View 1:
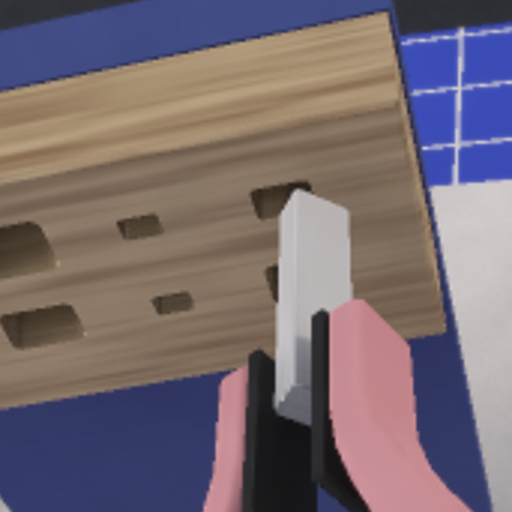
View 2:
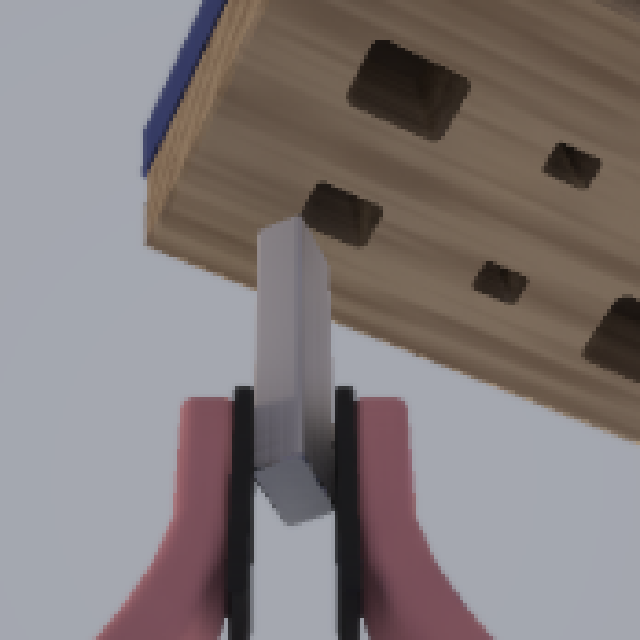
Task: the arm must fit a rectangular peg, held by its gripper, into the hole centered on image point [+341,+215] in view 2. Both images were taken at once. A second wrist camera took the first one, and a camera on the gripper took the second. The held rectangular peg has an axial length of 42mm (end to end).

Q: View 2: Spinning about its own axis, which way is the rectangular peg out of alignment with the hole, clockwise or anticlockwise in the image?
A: It's out clockwise.

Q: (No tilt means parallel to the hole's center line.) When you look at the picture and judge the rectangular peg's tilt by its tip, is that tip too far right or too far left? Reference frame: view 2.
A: The tip is too far right.

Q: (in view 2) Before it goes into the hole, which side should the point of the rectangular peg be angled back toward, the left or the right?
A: It should be angled back toward the left.

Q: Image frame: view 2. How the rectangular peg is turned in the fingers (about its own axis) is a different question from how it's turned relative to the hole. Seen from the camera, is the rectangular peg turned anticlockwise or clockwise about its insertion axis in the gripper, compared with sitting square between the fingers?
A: Anticlockwise

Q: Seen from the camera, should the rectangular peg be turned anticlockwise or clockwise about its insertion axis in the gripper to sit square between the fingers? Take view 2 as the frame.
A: Clockwise

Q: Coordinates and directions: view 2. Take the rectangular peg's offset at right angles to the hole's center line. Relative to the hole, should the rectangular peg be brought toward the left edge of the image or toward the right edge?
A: It should be brought toward the right edge.

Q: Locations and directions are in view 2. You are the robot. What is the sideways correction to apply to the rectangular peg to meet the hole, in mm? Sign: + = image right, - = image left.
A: +6.1 mm

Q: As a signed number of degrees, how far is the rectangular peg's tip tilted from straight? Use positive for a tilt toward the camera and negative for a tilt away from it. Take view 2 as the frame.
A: +7.0°

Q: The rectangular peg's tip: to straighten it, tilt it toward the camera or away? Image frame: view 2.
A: Away, by 7.0°.
